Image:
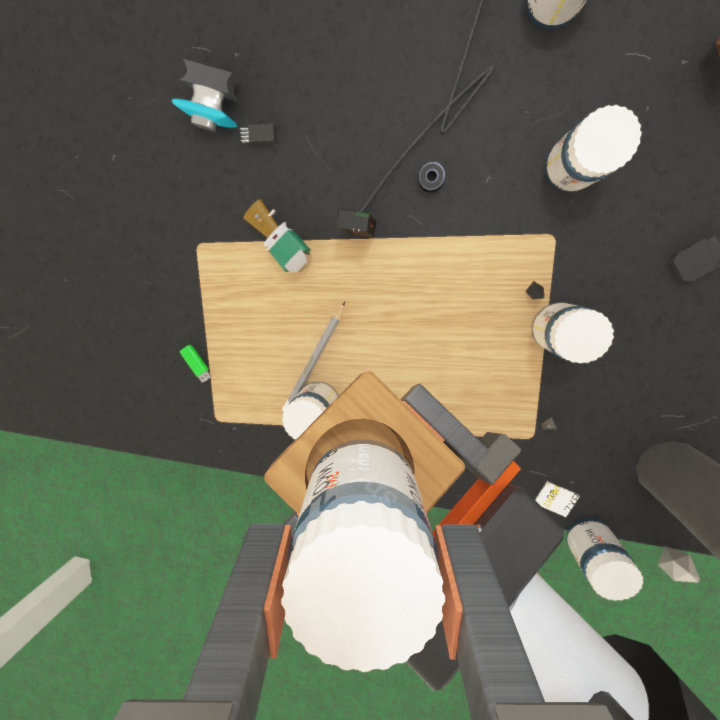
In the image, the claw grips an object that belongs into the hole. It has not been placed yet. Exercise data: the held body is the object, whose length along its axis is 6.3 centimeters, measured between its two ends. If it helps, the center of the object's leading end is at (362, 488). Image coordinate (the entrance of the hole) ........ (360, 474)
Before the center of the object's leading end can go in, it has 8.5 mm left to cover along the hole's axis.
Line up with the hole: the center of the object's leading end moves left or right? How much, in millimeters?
0.0 mm
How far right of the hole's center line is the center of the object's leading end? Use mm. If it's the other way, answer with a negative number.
0.0
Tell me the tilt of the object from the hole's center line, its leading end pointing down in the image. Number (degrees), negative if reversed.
-13
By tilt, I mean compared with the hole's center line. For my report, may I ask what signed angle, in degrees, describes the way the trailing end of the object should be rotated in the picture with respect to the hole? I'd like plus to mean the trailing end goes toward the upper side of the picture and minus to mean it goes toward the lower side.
+13°
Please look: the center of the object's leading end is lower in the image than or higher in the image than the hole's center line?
Lower
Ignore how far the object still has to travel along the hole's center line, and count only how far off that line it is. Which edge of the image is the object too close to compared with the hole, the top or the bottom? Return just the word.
bottom
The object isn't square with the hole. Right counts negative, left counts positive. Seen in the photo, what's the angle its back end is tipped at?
7°
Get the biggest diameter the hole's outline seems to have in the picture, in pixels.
114 px
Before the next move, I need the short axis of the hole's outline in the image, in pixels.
109 px
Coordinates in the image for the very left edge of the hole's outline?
(304, 475)
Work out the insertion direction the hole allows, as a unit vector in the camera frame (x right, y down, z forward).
[-0.11, 0.09, 0.99]
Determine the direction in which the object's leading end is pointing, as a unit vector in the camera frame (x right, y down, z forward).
[0.01, -0.14, 0.99]
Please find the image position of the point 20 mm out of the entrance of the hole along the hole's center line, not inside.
(366, 485)
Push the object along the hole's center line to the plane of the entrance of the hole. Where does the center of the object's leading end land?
(360, 483)
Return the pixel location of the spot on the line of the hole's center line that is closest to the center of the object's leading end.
(362, 478)
